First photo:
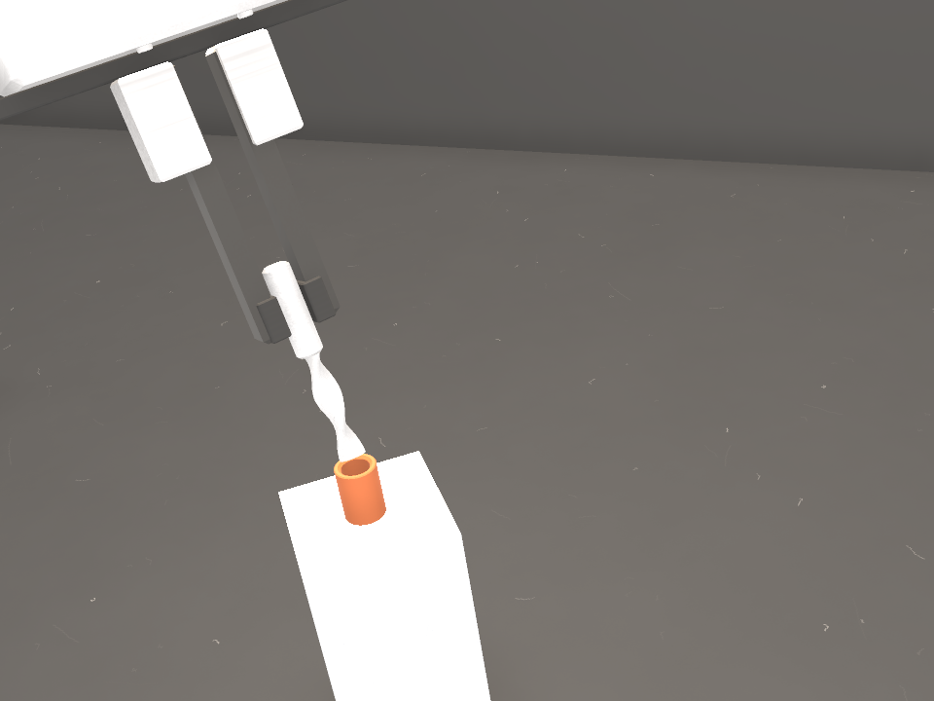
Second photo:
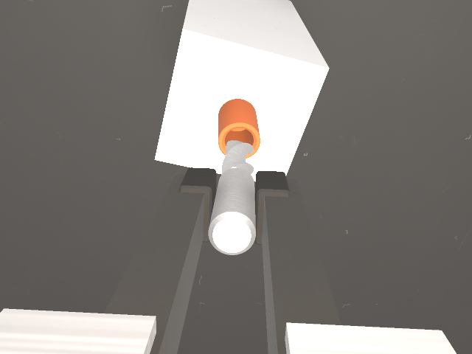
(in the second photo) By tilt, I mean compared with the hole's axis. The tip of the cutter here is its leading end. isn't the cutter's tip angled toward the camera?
no
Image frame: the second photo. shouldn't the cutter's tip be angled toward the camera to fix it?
yes
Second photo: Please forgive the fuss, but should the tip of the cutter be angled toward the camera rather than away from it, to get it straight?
Yes
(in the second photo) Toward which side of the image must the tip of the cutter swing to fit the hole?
Left
